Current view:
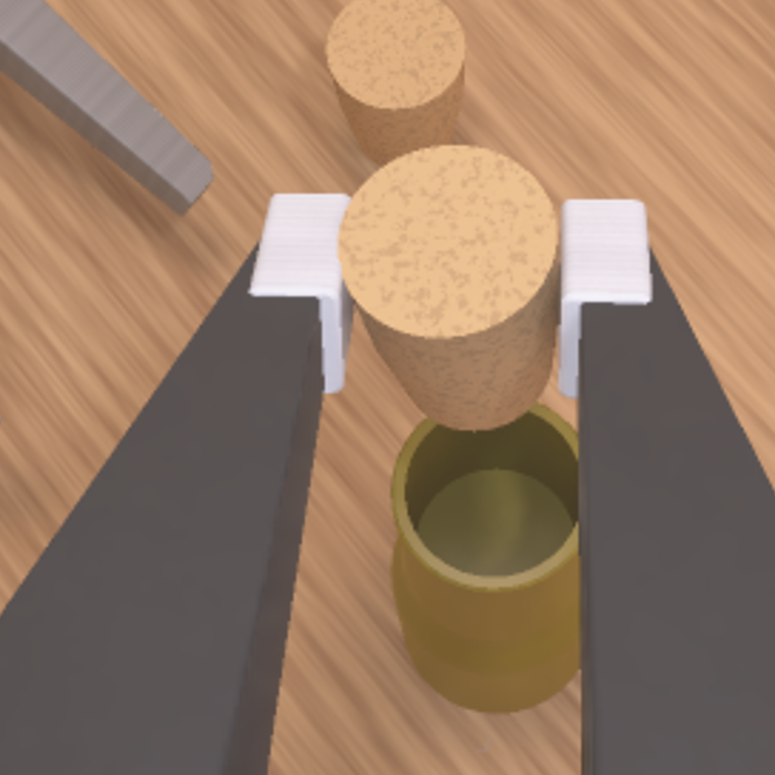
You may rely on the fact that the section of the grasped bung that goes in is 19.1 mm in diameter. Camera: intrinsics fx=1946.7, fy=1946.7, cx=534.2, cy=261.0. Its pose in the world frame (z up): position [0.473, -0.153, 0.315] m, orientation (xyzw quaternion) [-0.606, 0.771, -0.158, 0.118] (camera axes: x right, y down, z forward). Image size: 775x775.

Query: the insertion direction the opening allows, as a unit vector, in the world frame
[0.00, 0.00, -1.00]

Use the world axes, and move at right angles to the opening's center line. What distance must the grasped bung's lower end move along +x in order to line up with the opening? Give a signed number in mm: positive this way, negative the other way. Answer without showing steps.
-8

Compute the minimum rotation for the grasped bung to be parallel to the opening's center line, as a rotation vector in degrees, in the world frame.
[4, -7, 0]

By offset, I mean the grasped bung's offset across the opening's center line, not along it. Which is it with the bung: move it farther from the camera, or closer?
Move it closer to the camera, 7 mm.

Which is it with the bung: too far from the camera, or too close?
Too far from the camera, 7 mm.

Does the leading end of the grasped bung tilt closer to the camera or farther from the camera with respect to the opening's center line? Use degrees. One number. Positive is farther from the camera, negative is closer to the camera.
-6

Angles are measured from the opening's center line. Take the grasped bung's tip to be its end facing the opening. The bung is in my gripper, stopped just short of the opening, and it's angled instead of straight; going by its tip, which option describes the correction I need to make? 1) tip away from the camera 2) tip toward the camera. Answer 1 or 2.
1

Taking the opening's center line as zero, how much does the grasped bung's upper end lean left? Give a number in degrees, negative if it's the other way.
5
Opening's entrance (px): (494, 489)
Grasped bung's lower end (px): (476, 360)
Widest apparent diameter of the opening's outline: 178 px
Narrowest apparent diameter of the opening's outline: 171 px
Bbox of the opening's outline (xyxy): [405, 405, 582, 576]
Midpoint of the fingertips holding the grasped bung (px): (458, 246)
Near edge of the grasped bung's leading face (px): (478, 430)
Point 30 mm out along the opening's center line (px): (491, 403)
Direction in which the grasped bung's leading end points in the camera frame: [0.08, 0.48, 0.87]
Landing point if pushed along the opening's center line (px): (480, 426)
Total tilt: 8 degrees
